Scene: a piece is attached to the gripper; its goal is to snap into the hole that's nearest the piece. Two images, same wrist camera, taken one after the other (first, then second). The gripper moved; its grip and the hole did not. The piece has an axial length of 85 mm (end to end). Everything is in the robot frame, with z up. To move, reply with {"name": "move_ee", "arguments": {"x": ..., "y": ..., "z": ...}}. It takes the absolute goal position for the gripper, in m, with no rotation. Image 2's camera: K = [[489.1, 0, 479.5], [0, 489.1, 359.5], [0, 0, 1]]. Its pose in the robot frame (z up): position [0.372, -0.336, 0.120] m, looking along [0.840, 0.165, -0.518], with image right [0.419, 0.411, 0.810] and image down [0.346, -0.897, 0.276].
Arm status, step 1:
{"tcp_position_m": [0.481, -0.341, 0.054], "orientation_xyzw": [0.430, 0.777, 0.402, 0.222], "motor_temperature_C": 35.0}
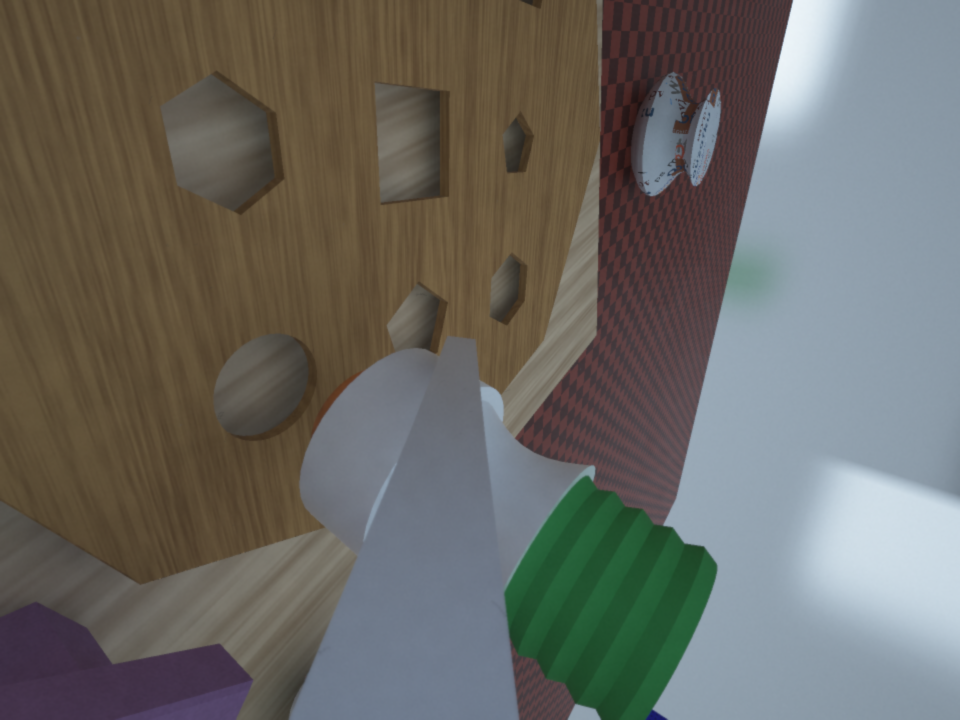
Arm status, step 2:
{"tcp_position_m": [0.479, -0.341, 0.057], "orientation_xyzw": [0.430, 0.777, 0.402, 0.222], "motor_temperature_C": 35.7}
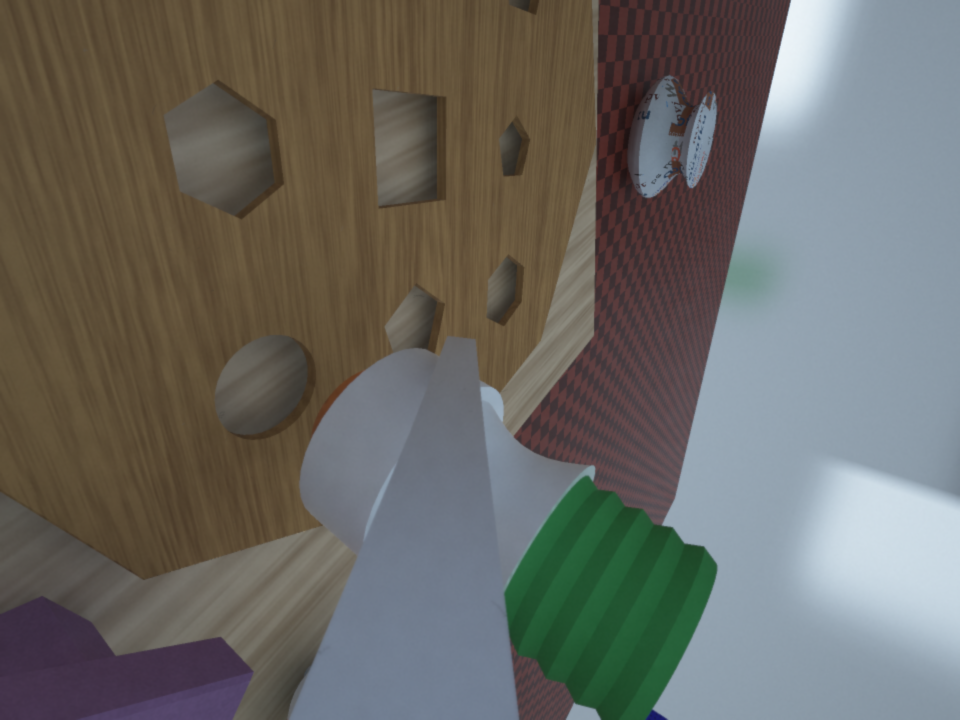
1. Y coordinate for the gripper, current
-0.341 m

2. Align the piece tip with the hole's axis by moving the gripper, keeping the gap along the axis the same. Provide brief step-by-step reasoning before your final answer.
Now at [0.479, -0.341, 0.057]
Move by [-0.009, -0.003, 0.000]
x: 0.479 - 0.009 = 0.470
y: -0.341 - 0.003 = -0.344
z: 0.057 + 0.000 = 0.057
Answer: {"name": "move_ee", "arguments": {"x": 0.470, "y": -0.344, "z": 0.057}}

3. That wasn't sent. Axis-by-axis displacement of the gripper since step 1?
[-0.002, 0.000, 0.003]
